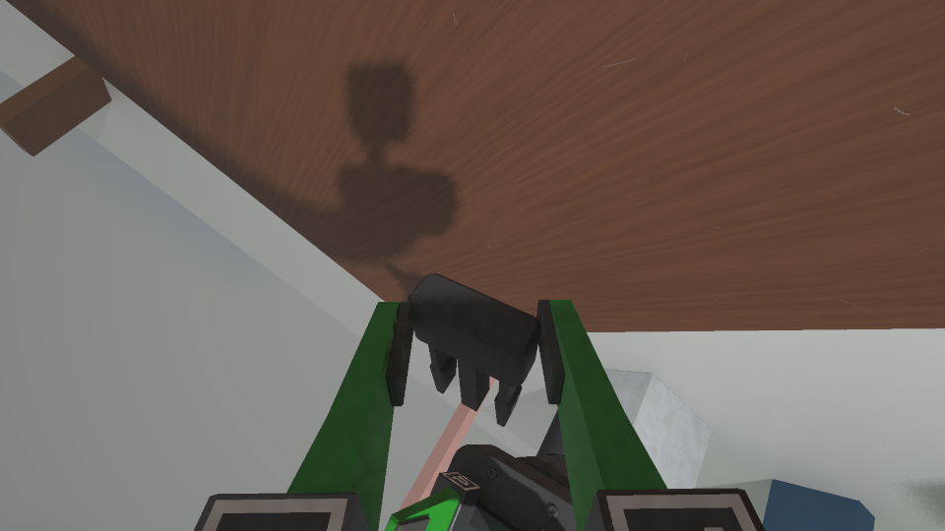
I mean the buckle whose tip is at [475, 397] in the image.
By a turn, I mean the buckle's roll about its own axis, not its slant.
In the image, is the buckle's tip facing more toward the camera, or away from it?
away
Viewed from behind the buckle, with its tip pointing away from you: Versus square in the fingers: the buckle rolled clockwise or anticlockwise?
clockwise
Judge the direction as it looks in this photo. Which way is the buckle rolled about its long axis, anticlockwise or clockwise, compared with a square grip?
clockwise
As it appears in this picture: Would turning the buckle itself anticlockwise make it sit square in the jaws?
yes
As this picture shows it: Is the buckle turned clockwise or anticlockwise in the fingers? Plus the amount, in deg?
clockwise, 30 deg
